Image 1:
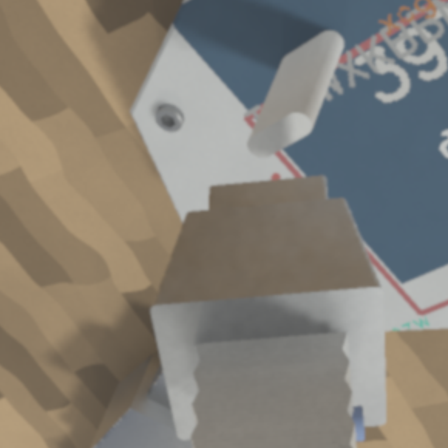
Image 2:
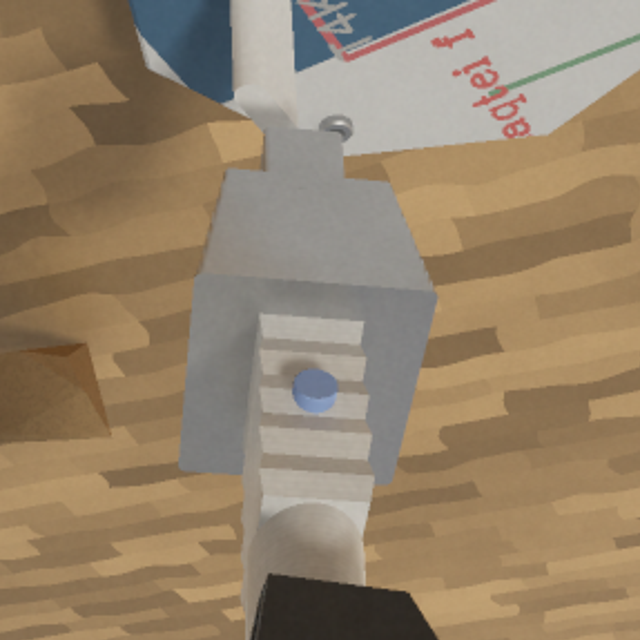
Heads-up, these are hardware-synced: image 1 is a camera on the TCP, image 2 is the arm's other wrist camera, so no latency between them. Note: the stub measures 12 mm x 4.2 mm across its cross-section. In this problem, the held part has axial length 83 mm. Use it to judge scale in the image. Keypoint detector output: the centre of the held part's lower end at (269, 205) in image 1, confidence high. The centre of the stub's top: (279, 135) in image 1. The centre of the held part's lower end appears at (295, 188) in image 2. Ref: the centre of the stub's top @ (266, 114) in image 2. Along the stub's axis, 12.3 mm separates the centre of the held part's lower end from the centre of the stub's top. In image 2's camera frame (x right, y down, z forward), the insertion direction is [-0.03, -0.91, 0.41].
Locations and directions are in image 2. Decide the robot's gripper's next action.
Swing the held part's tail end 17° away from the camera, pivoting on its leading end. Turn it 36° counterclockwise, as seen from its tail end. Shift the held part 0.30 cm left and 0.11 cm away from the camera. Then slide it straight on.
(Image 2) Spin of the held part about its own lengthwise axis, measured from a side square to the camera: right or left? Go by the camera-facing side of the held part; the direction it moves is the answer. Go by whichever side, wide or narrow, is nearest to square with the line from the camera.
Right
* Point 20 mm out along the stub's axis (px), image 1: (243, 224)
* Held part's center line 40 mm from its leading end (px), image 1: (274, 399)
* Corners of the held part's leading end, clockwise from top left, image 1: (208, 184), (326, 173), (329, 225), (216, 235)
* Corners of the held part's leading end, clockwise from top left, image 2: (264, 124), (343, 131), (323, 247), (250, 241)
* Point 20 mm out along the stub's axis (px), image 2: (272, 248)
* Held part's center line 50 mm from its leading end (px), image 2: (303, 497)
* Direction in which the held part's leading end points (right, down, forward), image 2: [0.00, -0.76, 0.65]
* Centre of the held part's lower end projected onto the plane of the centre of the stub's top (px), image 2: (290, 106)
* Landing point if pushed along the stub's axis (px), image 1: (290, 152)
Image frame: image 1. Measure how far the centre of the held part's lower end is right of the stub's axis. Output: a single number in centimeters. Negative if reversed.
+0.26
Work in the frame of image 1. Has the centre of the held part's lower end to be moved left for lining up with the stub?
Yes
